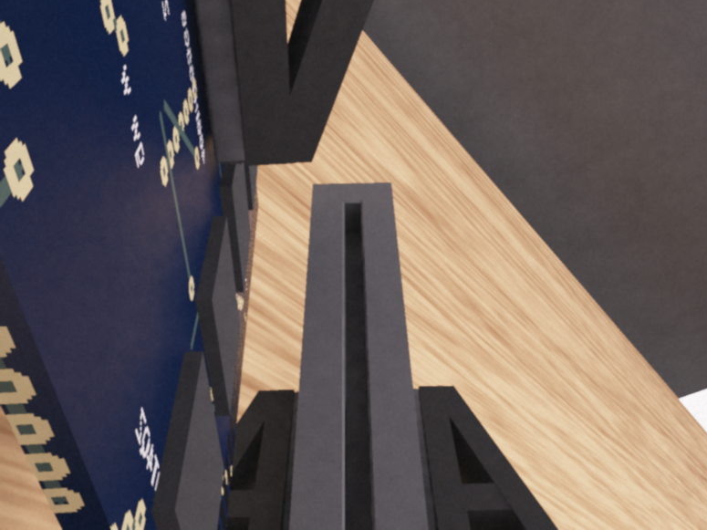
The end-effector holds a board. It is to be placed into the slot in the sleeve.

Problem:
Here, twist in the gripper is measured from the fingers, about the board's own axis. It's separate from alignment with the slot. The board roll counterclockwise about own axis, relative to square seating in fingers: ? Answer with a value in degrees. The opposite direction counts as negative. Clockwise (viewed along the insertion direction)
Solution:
-5

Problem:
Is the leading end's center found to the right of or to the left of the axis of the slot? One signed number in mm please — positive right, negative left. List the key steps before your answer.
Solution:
Leading end at (234, 370), slot at (355, 374)
Gap along the axis ≈ 3.4 mm
Pushed straight in, it lands at (239, 390)
Its miss has a component of 117.7 px left
Scale that way ≈ 9.57 px/mm
Offset = 117.7 / 9.57 = 12.3 mm
So: -12.3

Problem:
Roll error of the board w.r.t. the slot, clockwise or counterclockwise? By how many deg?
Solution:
Counterclockwise, 3 degrees

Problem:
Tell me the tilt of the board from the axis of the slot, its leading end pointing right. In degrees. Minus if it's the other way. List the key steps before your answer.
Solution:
Leading end at (234, 370)
30 mm back along its center line: (193, 78)
If it were straight, that would be at (169, 91)
The difference has a component of 22.7 px right
At about 14.76 px/mm, that's 22.7 / 14.76 = 1.5 mm
Its back end leans asin(1.5 / 30) = 3° that way, so its leading end points left
So: -3

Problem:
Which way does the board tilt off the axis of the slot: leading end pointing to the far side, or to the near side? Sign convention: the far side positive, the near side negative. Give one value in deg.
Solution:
-4

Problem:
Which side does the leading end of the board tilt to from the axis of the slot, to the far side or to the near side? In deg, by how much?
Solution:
Near side, 4 degrees

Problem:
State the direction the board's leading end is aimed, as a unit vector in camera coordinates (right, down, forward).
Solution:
[-0.03, 0.80, 0.59]

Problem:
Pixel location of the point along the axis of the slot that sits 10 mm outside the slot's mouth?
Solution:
(354, 309)

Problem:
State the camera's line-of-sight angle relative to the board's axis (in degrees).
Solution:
44 degrees

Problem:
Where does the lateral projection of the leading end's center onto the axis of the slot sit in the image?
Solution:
(355, 353)
